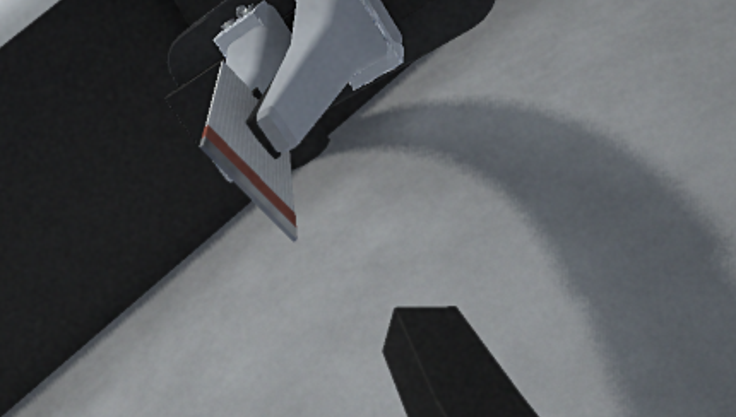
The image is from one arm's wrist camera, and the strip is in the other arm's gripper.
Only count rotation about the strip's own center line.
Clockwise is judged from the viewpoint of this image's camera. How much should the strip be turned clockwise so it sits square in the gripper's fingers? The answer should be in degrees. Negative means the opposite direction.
7

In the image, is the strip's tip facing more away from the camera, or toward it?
Toward

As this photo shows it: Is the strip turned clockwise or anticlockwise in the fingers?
Anticlockwise

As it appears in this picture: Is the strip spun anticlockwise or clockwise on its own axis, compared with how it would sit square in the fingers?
Anticlockwise
